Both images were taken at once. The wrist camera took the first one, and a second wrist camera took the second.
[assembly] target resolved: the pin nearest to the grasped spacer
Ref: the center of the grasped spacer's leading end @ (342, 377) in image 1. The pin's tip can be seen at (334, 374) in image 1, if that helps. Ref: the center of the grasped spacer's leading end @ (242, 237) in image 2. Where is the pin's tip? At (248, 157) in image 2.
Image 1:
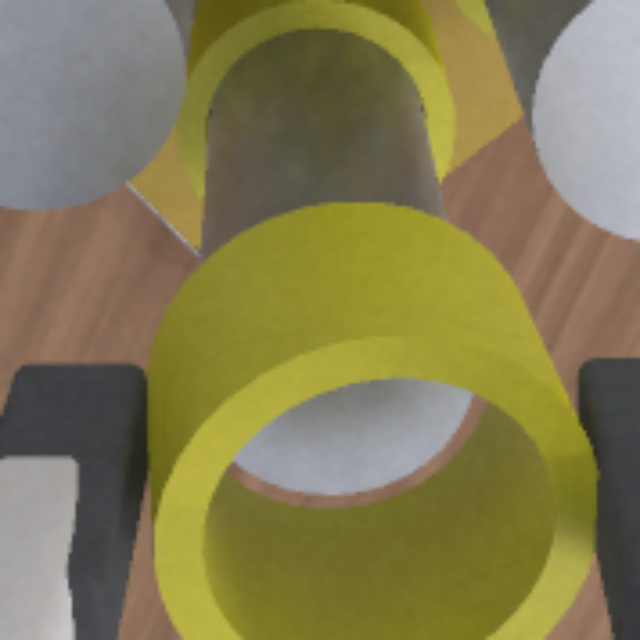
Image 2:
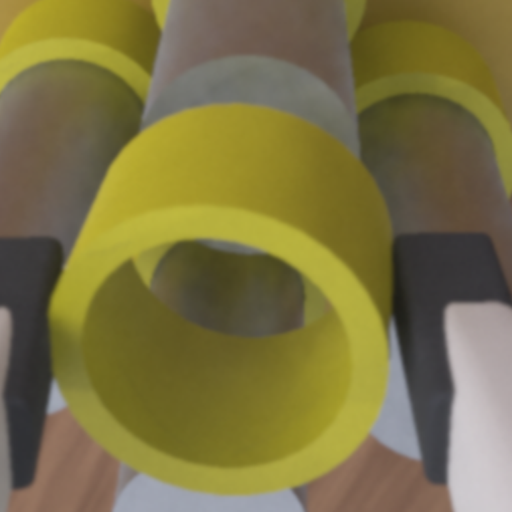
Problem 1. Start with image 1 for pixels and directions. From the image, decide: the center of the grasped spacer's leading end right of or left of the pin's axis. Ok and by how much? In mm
right, 0.7 mm

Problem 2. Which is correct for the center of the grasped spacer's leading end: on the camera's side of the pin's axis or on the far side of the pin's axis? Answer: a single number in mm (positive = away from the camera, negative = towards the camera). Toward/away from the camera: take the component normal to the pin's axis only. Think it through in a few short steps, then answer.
Image 1: leading end at (342, 377), pin at (334, 374)
Image 2: leading end at (242, 237), pin at (248, 157)
Let g be the gap along the axis, d the offset away from image 1's camera, and s the offset to the right in image 1
s ≈ 0.7 mm
In image 1 it looks 0.3 mm out along the axis: 0.54 g + 0.84 d = 0.3
In image 2 it looks 8.3 mm out along the axis: 0.48 g - 0.87 d + 0.09 s = 8.3
Solving: g = 8.2 mm, d = -4.9 mm
Answer: -4.9

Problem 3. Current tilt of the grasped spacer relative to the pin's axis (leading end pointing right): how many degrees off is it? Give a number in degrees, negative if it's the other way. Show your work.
Leading end at (342, 377)
10 mm back along its center line: (360, 450)
If it were straight, that would be at (348, 451)
The difference has a component of 12.3 px right
At about 13.4 px/mm, that's 12.3 / 13.4 = 0.9 mm
Its rear end leans asin(0.9 / 10) = 5° that way, so its leading end points left
Answer: -5
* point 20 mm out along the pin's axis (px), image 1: (345, 522)
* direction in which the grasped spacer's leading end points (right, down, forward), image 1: [-0.14, -0.34, 0.93]
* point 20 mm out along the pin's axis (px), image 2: (242, 260)
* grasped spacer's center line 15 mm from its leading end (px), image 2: (222, 324)
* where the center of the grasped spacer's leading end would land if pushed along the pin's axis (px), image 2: (244, 196)
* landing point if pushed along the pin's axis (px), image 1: (338, 323)

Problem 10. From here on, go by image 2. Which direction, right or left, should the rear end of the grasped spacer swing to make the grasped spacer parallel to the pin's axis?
right

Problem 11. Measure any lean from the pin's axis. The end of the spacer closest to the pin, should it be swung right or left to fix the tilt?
It should be swung left.
